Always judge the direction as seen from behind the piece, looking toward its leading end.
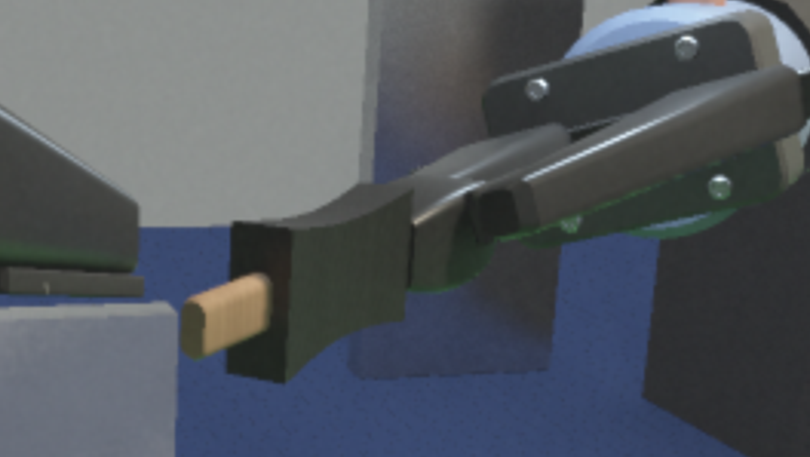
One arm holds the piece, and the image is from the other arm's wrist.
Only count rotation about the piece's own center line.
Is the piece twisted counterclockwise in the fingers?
yes
